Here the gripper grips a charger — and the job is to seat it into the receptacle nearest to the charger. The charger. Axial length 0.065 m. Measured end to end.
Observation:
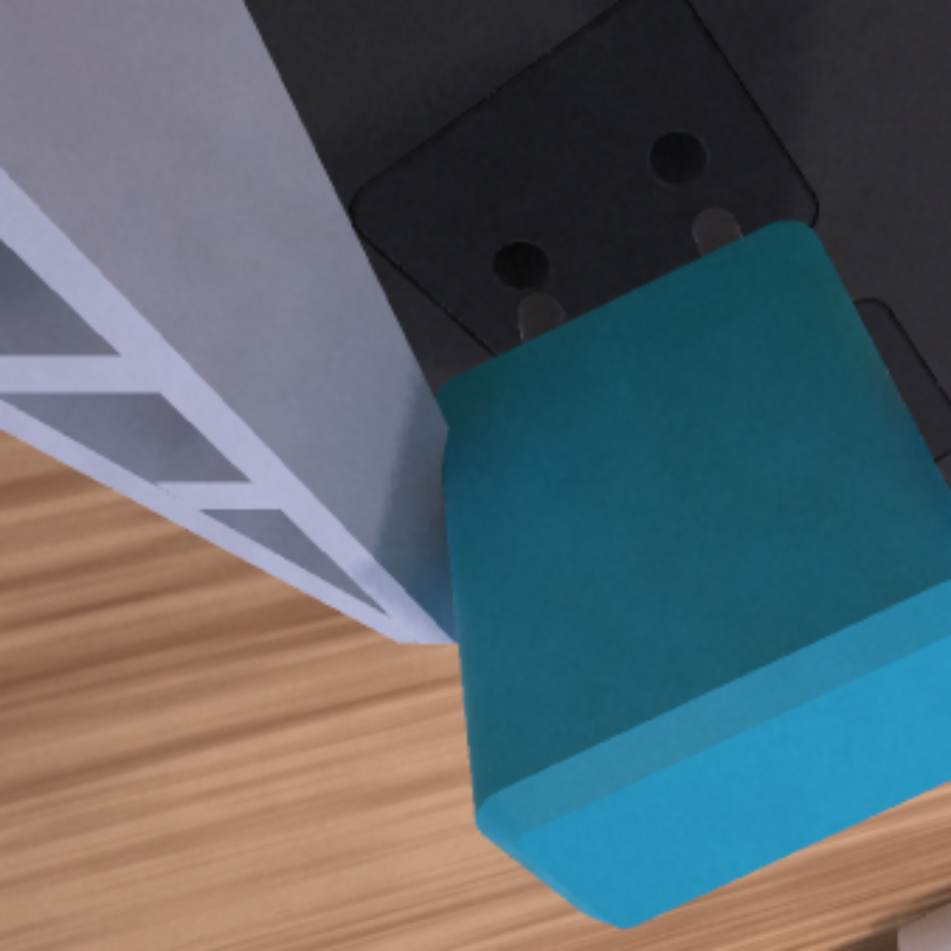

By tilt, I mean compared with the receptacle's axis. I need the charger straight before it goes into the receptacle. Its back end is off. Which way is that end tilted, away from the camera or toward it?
Toward the camera.

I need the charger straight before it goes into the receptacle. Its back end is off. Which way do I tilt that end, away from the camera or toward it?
Away from the camera.

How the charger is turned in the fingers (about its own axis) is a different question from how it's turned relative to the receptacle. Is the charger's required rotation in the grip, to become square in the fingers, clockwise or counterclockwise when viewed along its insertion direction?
Clockwise

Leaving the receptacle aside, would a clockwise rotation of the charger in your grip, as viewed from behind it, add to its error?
No

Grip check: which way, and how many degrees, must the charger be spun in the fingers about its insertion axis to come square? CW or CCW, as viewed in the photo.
CW 18°

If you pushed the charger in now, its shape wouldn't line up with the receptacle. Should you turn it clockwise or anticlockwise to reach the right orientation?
Turn it anticlockwise.

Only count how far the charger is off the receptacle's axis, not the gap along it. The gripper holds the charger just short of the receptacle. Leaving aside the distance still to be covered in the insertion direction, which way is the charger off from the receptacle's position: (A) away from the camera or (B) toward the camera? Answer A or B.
A

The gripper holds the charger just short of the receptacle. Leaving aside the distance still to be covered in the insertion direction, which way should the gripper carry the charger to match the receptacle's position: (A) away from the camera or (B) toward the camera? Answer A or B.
B

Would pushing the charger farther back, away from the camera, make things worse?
Yes

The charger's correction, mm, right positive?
-1.0 mm

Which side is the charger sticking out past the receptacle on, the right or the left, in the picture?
right

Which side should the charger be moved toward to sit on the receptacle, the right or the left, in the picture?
left
